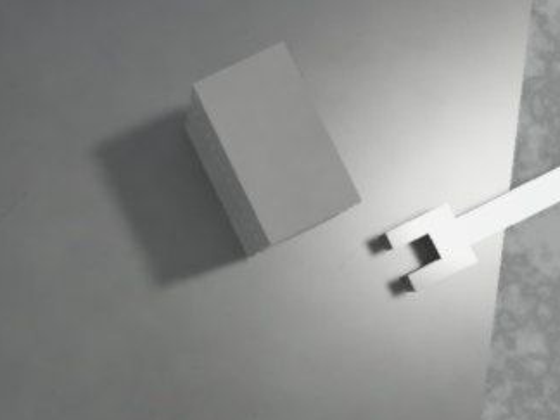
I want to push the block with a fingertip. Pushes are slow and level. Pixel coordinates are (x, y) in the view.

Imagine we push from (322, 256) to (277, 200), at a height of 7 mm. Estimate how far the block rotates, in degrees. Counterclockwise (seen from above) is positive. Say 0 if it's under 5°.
0
